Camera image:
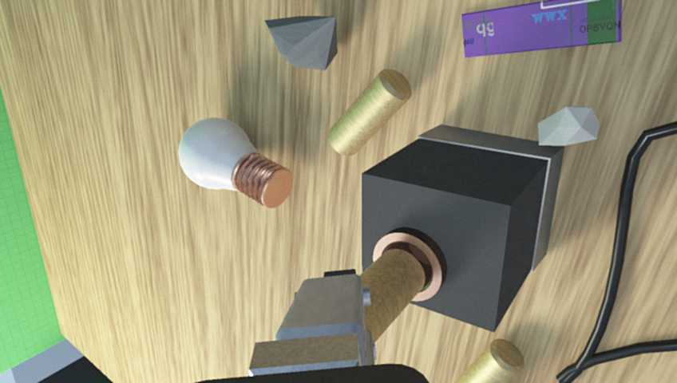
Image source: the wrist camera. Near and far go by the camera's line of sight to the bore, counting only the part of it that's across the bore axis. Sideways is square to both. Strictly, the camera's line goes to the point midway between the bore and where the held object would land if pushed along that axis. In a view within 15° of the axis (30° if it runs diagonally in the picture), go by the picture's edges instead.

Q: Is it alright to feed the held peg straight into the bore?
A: Yes. It's lined up and straight, so slide it straight in.
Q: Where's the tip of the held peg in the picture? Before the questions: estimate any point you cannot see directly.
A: [403, 269]
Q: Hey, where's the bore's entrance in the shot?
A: [406, 267]
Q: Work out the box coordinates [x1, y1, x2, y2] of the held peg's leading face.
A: [386, 251, 422, 287]
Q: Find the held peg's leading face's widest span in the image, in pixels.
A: 41
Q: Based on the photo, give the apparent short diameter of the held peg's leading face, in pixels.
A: 30
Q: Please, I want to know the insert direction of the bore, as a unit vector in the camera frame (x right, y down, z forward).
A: [0.55, -0.36, 0.75]
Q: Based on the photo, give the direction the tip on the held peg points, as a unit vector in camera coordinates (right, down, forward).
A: [0.55, -0.36, 0.75]
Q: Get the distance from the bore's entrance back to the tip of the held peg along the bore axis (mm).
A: 1.7
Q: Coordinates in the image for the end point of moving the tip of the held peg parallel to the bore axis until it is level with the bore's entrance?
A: [405, 267]
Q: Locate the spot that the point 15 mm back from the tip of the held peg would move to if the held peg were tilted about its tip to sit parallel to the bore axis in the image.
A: [383, 290]
